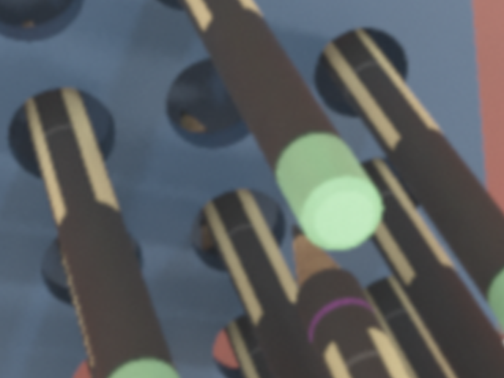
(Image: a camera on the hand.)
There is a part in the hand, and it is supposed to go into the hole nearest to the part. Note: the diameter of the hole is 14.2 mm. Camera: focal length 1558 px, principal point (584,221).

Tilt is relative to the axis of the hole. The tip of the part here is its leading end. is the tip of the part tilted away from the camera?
no
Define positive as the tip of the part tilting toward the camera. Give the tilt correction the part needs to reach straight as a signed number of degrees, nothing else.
-2
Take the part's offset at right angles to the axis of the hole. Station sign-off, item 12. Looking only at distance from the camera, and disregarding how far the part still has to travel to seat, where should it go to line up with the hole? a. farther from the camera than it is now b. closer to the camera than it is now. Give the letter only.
b
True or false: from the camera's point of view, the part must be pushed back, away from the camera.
False
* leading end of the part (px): (294,226)
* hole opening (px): (216,103)
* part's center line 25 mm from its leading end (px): (348,338)
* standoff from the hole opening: 33.8 mm
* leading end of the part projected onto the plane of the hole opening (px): (235,116)
